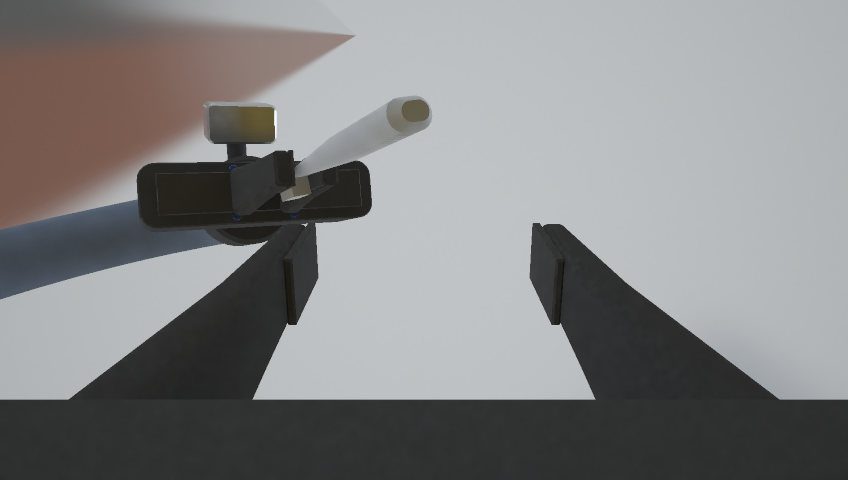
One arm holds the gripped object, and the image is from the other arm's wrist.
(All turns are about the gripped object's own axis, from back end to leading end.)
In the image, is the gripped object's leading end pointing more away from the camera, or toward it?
Toward

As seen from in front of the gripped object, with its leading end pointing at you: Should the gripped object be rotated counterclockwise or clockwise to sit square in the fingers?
Clockwise

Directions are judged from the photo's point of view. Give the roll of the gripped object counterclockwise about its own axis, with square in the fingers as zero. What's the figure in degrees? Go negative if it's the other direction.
9
